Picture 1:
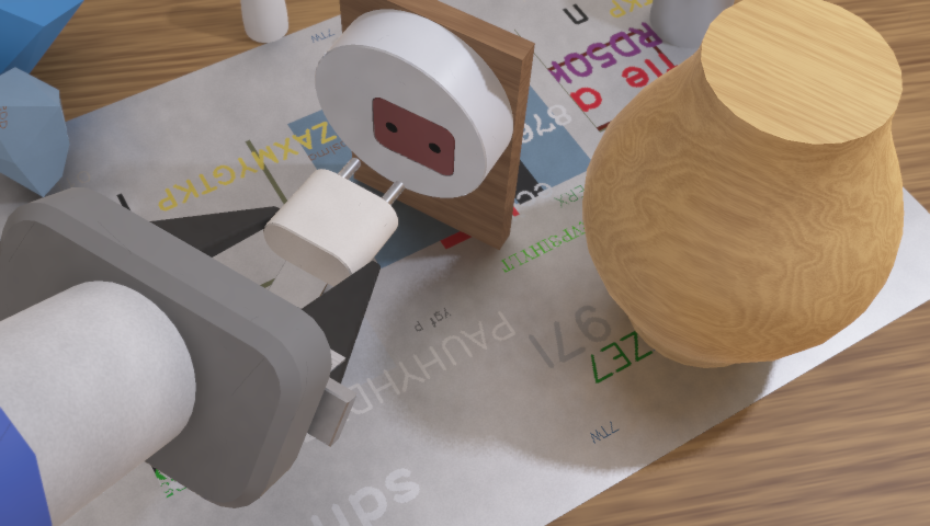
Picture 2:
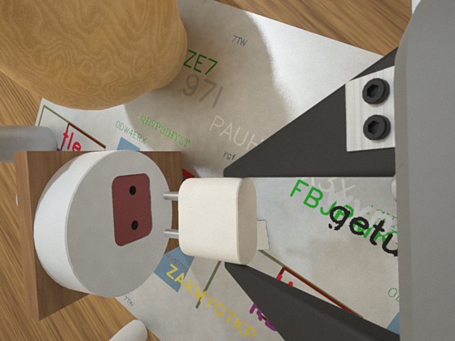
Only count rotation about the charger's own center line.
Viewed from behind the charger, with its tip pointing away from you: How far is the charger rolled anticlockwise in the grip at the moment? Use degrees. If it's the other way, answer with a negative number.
0

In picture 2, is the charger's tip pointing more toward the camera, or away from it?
Away
